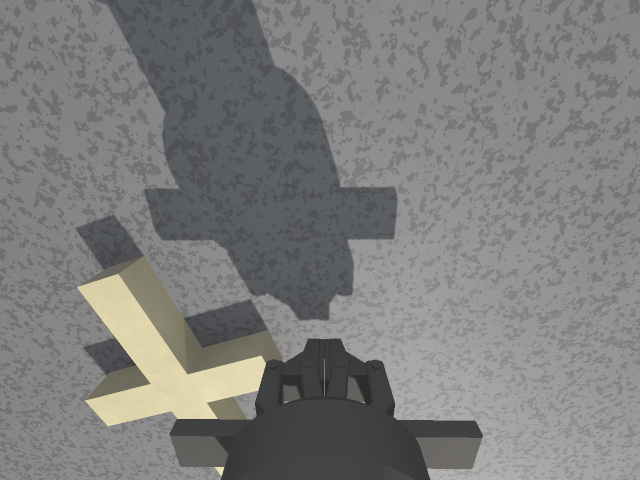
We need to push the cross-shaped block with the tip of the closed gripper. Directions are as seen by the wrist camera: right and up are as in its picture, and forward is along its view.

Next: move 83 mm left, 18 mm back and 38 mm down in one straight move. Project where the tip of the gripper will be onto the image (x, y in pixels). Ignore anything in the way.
[142, 449]

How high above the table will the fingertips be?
46 mm

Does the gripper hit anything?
No

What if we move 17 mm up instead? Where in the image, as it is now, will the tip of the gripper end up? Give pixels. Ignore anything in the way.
[324, 317]

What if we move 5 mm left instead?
[315, 350]

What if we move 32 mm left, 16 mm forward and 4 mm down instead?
[268, 346]

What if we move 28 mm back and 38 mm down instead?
[325, 469]

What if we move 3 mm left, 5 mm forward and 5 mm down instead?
[318, 355]

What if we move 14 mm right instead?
[351, 350]

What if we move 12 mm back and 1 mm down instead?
[324, 363]
